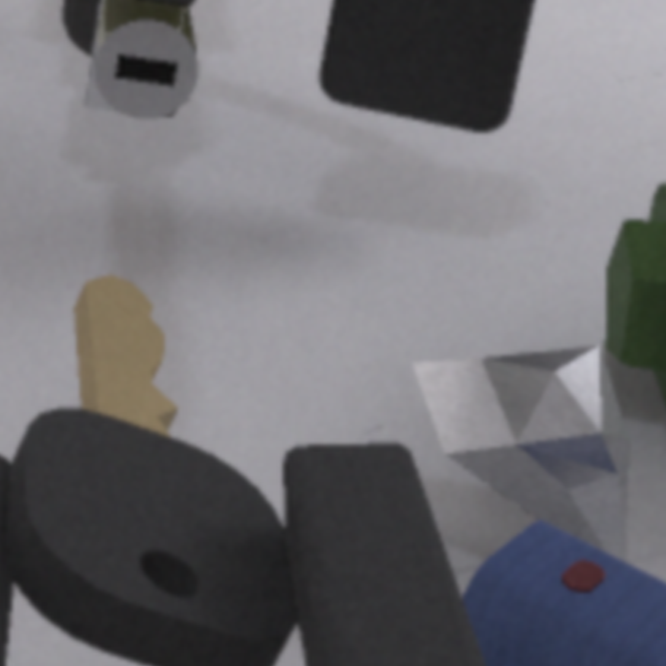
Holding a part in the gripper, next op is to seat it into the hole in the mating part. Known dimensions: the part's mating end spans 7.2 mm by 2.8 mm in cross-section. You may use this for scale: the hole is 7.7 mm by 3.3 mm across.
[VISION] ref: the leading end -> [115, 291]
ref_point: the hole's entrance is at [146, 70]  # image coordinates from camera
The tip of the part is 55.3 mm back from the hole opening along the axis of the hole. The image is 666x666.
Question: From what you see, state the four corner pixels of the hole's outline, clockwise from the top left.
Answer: [118, 53], [178, 62], [174, 87], [114, 78]
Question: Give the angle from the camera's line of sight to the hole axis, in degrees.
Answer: 19
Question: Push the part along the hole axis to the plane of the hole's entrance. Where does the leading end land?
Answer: [115, 84]
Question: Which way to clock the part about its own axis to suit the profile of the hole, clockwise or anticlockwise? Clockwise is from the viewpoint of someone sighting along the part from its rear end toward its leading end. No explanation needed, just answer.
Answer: anticlockwise
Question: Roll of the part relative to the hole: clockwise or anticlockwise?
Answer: clockwise
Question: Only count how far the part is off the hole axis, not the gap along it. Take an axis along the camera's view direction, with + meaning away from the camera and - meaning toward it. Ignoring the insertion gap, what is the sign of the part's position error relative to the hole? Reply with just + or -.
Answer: +
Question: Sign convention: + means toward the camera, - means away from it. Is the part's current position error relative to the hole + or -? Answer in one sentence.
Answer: The error is -.
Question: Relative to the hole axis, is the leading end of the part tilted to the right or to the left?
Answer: left
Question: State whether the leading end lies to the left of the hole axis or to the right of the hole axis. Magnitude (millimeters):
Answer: 3.9 mm left
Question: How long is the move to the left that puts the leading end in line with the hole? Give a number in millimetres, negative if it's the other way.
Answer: -3.9
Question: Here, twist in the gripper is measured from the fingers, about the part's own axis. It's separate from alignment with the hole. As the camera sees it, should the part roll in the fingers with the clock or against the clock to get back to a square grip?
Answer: against the clock
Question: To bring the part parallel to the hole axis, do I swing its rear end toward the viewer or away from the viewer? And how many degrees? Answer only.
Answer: 1 degree toward
